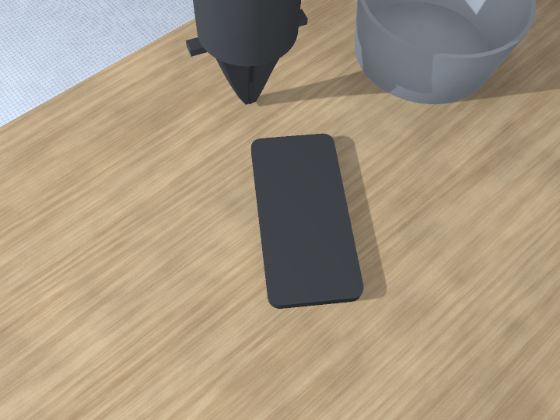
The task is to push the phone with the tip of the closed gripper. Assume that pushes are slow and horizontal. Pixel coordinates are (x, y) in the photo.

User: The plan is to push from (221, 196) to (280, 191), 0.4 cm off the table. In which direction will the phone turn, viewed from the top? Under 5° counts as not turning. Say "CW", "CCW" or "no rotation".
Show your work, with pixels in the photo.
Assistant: In the photo, it goes mostly right.
The center of mass is at (303, 214).
The push's line passes above the center of mass.
Pushing right, above the center of mass, turns it clockwise.
Answer: CW
